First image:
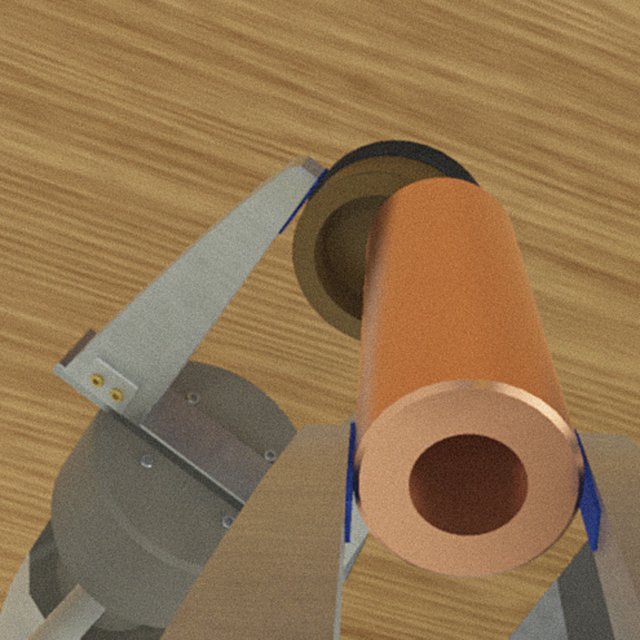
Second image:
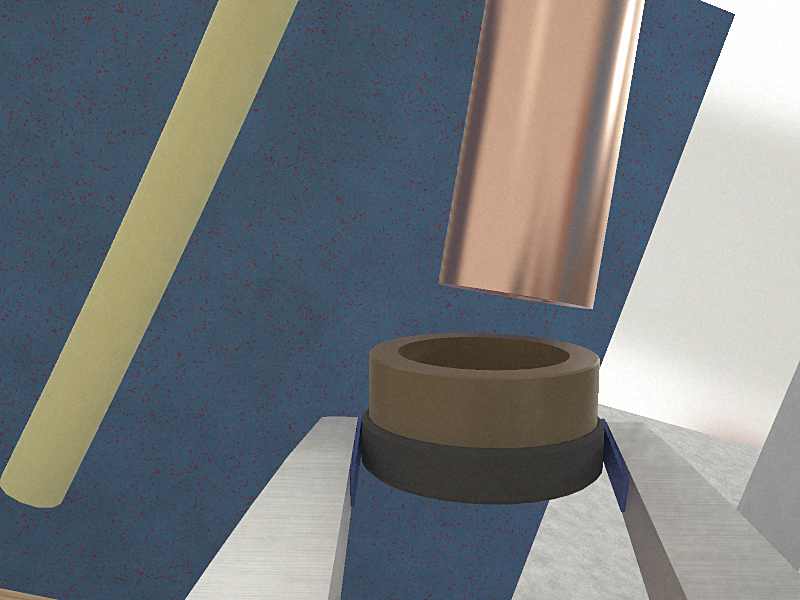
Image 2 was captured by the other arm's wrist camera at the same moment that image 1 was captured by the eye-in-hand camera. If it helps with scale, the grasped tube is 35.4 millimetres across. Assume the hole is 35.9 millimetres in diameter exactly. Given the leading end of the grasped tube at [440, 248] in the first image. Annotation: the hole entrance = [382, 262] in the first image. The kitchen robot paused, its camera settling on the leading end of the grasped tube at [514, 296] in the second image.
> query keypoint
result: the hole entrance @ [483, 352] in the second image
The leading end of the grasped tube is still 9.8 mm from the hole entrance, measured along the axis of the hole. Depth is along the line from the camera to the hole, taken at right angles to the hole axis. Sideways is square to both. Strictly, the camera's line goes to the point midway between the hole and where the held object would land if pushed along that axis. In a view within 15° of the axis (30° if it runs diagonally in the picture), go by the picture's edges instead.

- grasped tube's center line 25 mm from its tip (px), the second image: [532, 188]
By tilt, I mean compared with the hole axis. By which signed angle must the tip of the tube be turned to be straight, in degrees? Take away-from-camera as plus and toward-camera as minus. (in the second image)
+9°
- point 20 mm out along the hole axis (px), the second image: [485, 257]
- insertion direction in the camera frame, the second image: [-0.01, 0.99, 0.13]
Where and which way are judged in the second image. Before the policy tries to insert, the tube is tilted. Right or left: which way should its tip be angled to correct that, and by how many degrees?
Right, 8 degrees
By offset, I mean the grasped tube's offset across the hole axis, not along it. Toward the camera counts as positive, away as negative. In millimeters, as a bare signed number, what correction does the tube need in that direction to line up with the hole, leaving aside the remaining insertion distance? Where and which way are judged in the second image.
17.5
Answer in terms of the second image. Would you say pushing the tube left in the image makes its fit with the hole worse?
No
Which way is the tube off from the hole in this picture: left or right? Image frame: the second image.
right
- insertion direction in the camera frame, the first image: [0.26, -0.37, 0.89]
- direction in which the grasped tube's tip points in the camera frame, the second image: [-0.17, 0.99, 0.00]
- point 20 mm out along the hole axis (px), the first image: [364, 293]
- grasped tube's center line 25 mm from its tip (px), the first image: [445, 289]
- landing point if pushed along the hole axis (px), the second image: [513, 338]
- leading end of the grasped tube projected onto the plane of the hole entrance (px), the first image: [447, 233]
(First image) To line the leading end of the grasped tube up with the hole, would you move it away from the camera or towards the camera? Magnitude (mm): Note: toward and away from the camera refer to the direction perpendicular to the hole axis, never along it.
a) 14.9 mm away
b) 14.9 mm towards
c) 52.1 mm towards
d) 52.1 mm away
a
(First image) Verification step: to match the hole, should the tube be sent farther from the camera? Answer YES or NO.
YES
